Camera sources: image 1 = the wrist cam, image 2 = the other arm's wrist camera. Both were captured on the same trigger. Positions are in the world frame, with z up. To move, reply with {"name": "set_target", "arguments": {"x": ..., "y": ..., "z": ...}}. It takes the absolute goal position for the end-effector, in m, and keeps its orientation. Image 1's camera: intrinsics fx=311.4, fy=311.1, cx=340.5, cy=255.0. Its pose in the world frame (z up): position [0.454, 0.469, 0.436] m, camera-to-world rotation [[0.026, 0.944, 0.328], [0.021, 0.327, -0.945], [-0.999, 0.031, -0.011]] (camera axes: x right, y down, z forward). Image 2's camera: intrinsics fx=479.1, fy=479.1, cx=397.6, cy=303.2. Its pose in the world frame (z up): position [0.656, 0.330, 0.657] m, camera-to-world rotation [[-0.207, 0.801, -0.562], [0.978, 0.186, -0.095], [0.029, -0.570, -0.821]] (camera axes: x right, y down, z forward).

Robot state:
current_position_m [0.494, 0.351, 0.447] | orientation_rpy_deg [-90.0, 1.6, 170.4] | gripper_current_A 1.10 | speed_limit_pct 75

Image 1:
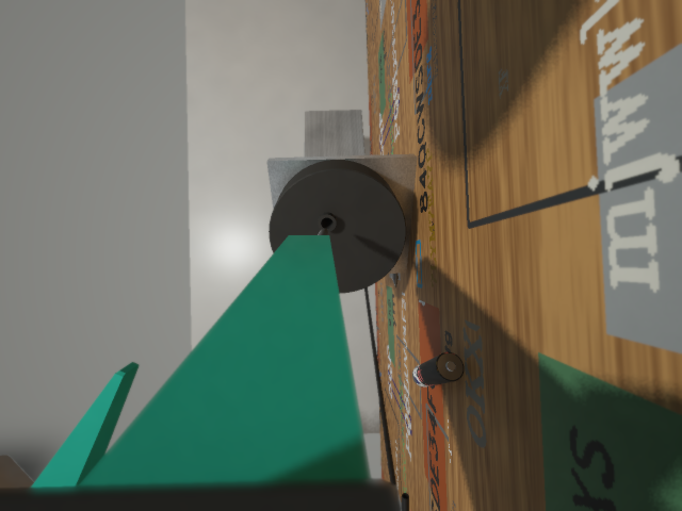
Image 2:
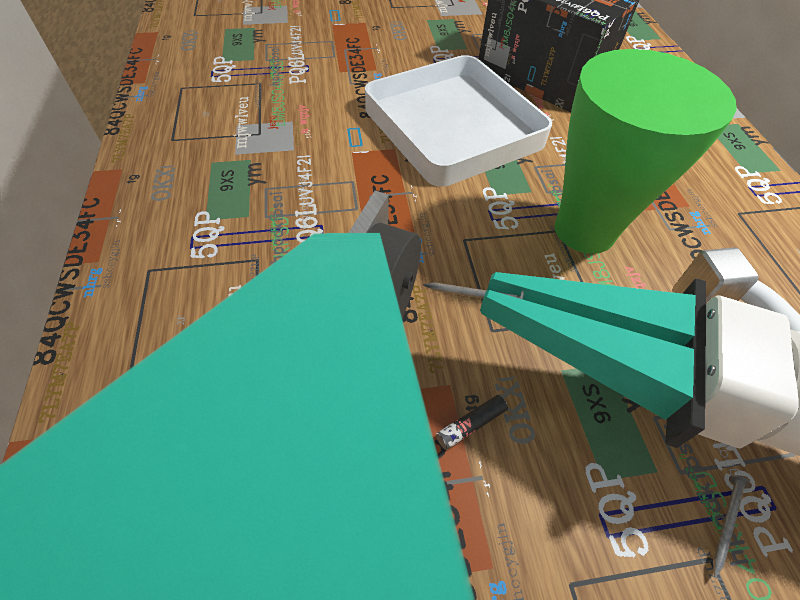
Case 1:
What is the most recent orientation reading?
[-90.0, 1.6, 170.4]

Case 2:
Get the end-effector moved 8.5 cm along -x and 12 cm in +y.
{"name": "set_target", "arguments": {"x": 0.409, "y": 0.471, "z": 0.447}}
